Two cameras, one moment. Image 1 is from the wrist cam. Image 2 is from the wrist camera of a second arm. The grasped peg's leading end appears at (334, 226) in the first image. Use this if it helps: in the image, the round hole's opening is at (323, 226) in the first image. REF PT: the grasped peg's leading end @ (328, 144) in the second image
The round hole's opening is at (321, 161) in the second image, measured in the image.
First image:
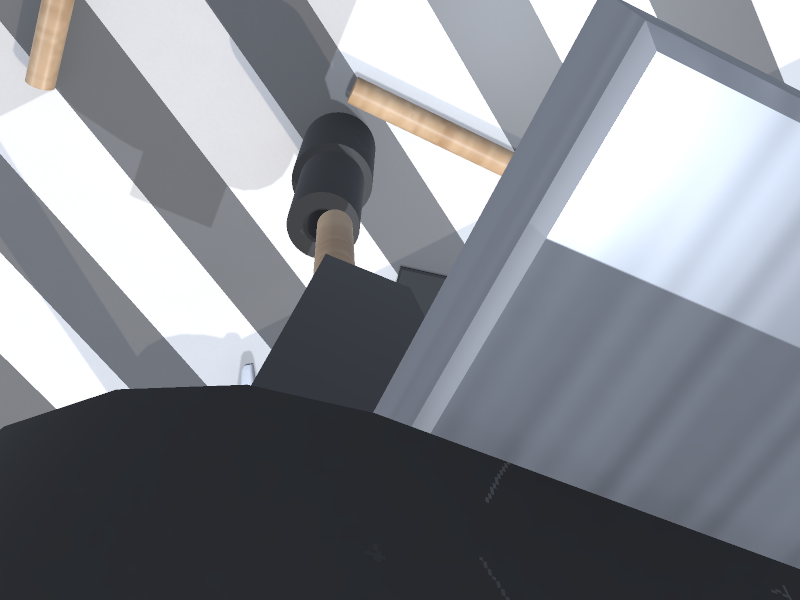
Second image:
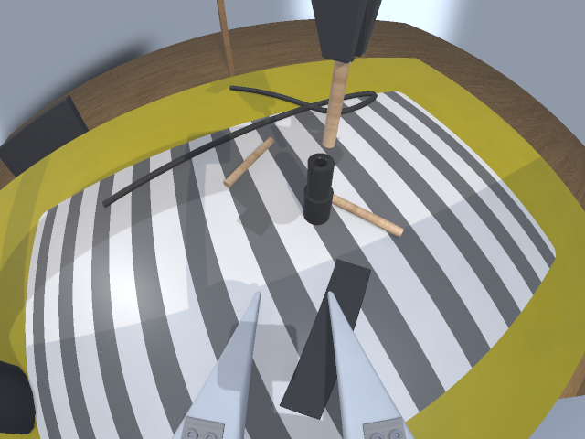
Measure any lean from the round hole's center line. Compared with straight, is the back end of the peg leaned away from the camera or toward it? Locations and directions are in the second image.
Away from the camera

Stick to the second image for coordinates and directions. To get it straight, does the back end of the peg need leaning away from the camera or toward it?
Toward the camera

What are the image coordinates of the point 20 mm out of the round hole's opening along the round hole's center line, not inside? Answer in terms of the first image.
(314, 267)

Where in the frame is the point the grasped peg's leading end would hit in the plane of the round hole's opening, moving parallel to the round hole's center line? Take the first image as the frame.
(338, 207)

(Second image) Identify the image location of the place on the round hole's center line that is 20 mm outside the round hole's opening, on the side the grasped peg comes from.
(323, 134)

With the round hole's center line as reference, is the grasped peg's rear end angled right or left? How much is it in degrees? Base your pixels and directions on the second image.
Right, 4°

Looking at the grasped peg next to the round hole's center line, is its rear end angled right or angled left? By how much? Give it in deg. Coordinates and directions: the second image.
Right, 4°

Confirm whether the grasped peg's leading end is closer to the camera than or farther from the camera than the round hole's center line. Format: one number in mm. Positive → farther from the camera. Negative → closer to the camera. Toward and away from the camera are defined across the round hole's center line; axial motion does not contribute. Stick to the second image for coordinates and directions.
4

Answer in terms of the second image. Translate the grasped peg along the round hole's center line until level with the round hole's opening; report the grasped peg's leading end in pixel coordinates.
(327, 157)

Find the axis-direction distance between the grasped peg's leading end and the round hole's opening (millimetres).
10 mm

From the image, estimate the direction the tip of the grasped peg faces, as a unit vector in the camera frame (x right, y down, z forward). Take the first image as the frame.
[-0.07, -0.38, 0.92]

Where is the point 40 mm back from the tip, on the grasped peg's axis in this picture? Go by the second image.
(339, 78)

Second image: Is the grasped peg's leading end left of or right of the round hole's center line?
Right

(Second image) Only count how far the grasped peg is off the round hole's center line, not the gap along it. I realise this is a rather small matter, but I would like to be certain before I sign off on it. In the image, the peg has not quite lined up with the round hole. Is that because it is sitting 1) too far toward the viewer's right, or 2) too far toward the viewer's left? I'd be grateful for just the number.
1

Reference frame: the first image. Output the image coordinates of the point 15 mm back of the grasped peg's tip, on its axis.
(334, 250)
